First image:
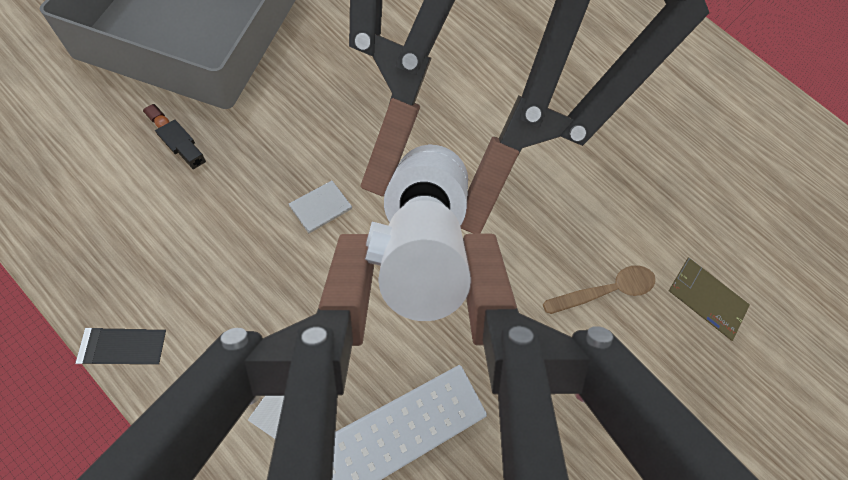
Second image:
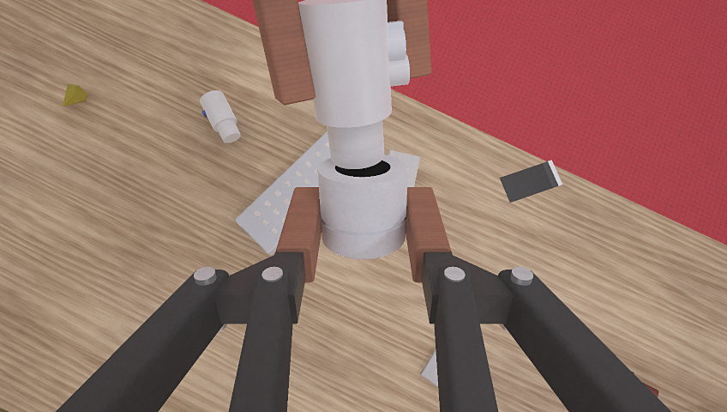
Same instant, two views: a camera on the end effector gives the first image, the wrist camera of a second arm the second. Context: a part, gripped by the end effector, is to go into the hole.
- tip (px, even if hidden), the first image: (424, 219)
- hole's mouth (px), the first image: (424, 205)
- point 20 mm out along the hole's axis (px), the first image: (417, 234)
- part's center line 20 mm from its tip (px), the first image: (424, 244)
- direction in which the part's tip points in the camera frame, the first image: [0.00, -0.39, 0.92]
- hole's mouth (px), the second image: (362, 166)
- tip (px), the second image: (357, 157)
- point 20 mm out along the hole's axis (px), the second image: (361, 96)
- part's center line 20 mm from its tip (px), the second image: (351, 90)
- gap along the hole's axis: 2 mm
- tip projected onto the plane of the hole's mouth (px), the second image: (358, 162)
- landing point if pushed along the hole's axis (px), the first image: (424, 217)
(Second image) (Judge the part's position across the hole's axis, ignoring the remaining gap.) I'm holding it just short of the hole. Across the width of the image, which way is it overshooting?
To the left.
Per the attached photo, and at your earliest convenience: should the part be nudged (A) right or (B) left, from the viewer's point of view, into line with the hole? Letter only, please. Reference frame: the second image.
A
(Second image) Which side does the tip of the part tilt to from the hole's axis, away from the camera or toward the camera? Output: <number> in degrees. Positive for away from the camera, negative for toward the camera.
7
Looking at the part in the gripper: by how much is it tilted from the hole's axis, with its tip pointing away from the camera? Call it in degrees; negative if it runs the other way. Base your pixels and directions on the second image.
7
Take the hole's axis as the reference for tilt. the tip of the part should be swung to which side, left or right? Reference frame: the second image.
left
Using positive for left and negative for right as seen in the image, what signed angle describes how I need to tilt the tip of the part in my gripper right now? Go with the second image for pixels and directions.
4°
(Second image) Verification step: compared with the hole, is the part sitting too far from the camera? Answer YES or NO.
YES
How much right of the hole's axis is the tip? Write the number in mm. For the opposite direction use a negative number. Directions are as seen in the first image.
1
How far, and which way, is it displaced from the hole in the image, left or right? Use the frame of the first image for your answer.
1 mm right
